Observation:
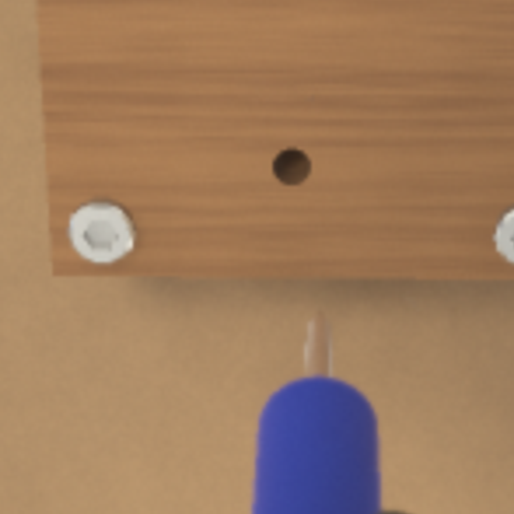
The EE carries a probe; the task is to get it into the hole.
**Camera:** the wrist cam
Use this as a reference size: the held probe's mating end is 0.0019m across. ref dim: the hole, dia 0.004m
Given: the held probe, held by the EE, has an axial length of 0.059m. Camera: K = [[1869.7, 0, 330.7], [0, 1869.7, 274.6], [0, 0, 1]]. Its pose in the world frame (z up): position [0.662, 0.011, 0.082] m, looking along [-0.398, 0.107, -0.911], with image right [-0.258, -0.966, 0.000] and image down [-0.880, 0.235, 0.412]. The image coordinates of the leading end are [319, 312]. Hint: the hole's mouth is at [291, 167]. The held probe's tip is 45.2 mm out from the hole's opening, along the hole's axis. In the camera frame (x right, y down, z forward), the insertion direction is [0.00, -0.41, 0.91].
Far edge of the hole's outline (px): [291, 185]
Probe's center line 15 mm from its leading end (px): [318, 403]
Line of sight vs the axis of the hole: 21°
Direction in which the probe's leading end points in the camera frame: [0.00, -0.41, 0.91]
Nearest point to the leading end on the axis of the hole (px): [280, 371]
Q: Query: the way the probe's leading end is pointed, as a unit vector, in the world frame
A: [0.00, 0.00, -1.00]
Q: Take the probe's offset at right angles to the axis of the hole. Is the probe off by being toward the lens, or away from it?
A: Toward the lens, 5 mm.
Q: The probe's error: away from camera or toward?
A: Toward the camera.
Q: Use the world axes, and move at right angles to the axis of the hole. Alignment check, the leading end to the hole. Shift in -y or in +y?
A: +y
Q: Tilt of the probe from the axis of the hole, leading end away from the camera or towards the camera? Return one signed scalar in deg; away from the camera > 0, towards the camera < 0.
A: 0
